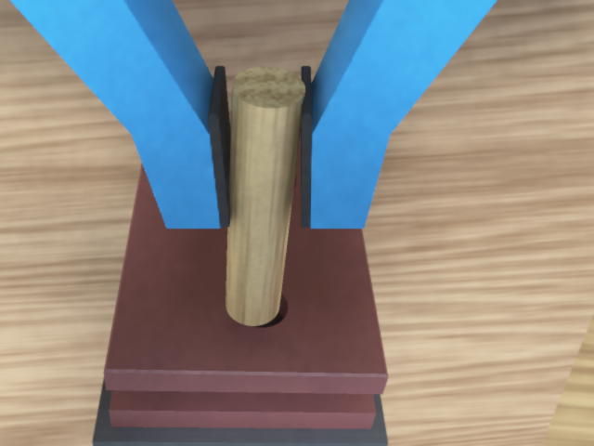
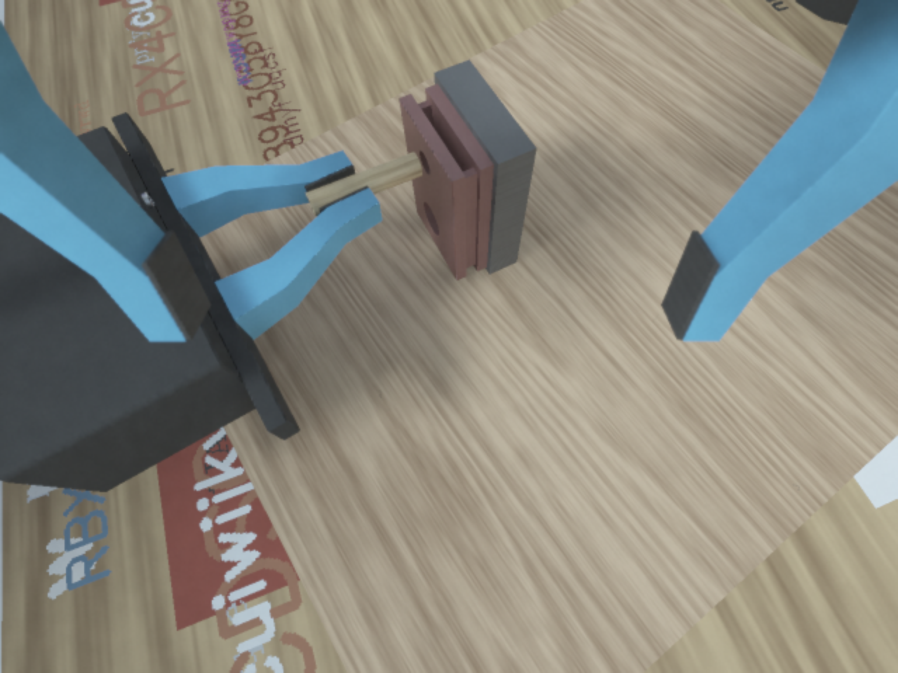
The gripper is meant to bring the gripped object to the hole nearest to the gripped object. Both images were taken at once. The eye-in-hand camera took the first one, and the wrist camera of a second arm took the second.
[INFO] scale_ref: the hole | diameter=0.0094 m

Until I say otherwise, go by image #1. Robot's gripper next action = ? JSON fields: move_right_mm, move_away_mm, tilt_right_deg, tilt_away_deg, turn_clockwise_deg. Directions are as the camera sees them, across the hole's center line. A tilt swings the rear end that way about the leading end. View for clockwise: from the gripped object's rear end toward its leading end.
{"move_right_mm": 1.3, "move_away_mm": 2.8, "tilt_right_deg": 1, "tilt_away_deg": 2, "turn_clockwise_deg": 0}
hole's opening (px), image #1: x=260, y=305
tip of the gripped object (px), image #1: x=252, y=303
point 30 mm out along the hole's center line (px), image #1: x=275, y=167
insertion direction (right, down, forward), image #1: [-0.11, 0.73, 0.68]
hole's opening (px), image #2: x=424, y=162
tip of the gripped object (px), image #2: x=417, y=164
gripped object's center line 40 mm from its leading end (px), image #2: x=316, y=203
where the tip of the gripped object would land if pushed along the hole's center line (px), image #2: x=426, y=160
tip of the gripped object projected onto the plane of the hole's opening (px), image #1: x=251, y=317

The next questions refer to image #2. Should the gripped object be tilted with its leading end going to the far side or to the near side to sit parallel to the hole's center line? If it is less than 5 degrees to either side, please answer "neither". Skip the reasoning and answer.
neither

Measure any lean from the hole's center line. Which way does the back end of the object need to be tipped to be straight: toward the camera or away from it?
The back end needs to be tipped away from the camera.

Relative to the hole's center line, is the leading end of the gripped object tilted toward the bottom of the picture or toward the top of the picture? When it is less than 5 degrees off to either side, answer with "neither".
neither
